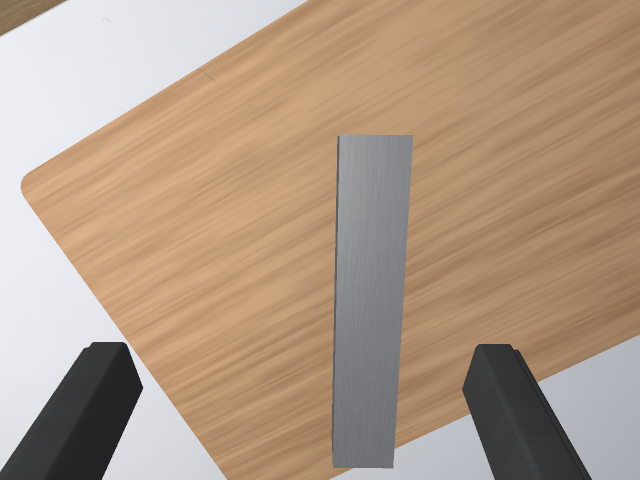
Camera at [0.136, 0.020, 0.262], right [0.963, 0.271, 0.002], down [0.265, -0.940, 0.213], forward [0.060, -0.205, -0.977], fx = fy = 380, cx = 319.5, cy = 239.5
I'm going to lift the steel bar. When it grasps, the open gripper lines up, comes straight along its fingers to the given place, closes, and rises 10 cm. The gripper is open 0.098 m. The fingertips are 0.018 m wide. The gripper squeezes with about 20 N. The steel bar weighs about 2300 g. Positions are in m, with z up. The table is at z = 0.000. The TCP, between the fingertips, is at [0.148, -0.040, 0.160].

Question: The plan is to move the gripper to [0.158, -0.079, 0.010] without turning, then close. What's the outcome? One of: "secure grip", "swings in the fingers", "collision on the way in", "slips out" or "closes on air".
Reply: collision on the way in
